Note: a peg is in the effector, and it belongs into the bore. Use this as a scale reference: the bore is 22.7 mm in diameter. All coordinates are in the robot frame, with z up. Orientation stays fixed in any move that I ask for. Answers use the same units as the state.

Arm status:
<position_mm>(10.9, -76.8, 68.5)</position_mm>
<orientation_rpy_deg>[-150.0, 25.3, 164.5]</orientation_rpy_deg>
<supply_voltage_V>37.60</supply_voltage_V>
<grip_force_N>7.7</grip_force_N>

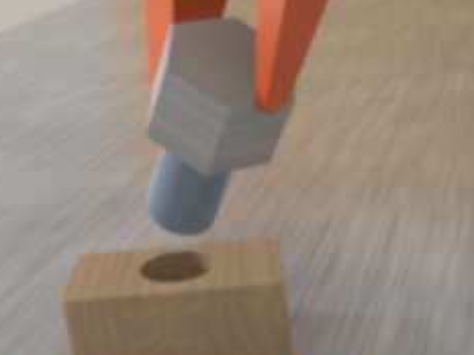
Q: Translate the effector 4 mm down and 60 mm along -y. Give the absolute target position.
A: (10.9, -136.8, 64.5)
